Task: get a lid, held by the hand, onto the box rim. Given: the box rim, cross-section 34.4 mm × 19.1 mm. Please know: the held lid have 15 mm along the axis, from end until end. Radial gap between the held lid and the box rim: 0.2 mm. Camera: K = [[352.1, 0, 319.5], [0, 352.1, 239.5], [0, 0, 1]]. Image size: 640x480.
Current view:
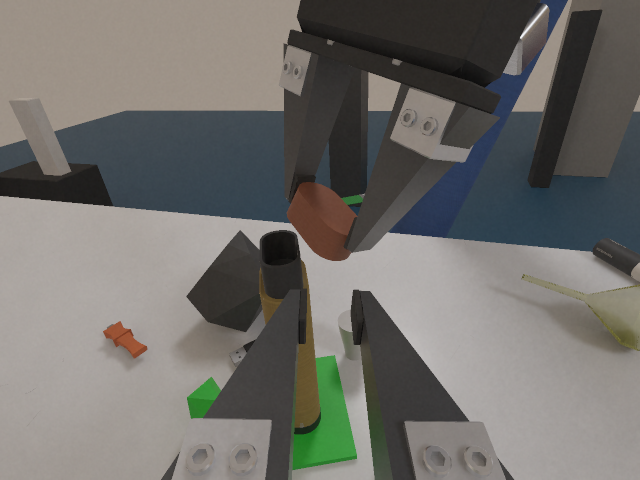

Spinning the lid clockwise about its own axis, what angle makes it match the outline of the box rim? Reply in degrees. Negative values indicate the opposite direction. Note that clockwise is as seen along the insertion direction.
29.3
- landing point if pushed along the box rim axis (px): [318, 247]
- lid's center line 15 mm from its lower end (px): [331, 207]
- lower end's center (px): [317, 232]
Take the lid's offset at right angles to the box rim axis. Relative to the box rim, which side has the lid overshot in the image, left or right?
Right
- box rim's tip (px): [279, 247]
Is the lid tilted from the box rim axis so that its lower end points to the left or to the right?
left
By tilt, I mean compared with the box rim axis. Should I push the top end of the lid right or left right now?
Left
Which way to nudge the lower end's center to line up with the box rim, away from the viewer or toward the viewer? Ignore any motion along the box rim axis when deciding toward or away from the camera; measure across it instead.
away
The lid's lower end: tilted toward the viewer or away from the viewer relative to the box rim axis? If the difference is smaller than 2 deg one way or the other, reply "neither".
away
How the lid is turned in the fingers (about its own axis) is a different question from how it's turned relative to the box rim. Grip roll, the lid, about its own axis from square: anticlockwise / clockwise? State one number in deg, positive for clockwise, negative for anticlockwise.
-0.1
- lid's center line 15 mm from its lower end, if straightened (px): [315, 203]
